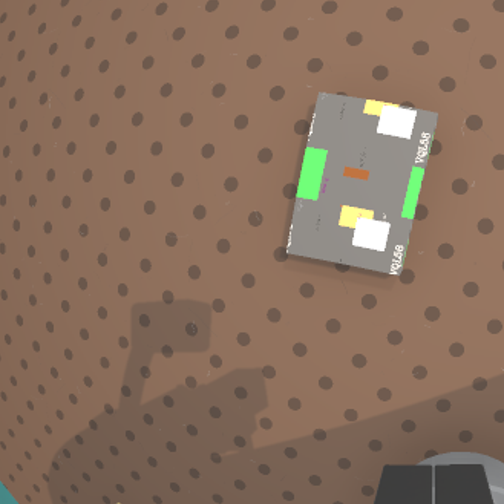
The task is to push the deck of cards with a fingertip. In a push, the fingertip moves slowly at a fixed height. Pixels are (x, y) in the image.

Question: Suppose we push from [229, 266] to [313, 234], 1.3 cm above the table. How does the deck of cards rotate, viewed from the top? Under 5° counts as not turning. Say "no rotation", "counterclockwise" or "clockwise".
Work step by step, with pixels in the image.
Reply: In the image, it goes mostly right.
The center of mass is at [361, 182].
The push's line passes below the center of mass.
Pushing right, below the center of mass, turns it counterclockwise.
Answer: counterclockwise
